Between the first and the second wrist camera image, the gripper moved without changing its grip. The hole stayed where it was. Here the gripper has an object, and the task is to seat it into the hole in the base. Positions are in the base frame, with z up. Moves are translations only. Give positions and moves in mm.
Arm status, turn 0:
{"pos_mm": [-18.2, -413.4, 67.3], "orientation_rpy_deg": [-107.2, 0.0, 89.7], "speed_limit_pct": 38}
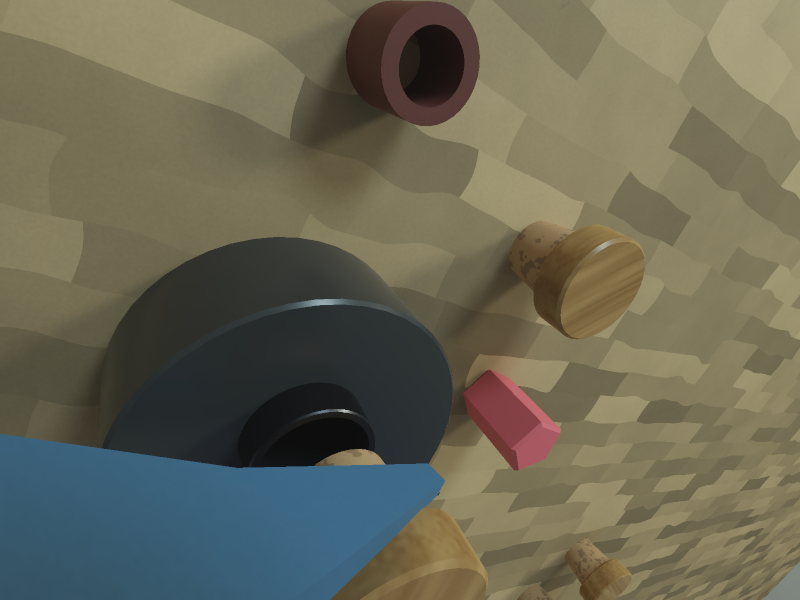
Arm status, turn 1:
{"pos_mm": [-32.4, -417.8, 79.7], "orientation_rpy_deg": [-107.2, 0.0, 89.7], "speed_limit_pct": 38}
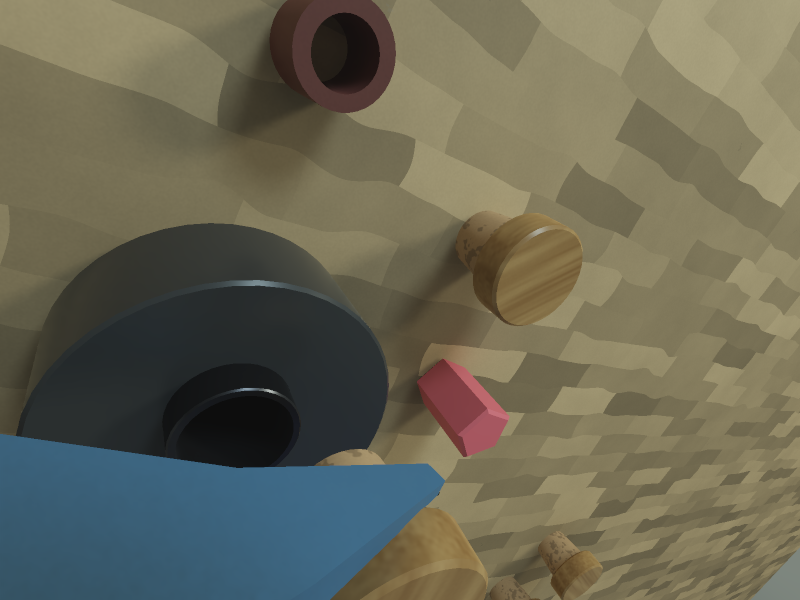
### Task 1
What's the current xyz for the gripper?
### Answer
[-32.4, -417.8, 79.7]
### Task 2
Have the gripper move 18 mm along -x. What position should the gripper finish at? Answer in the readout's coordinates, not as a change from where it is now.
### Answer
[-50.4, -417.8, 79.7]
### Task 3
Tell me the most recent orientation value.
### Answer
[-107.2, 0.0, 89.7]
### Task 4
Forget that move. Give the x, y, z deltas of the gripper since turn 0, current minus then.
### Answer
[-14.2, -4.4, 12.4]
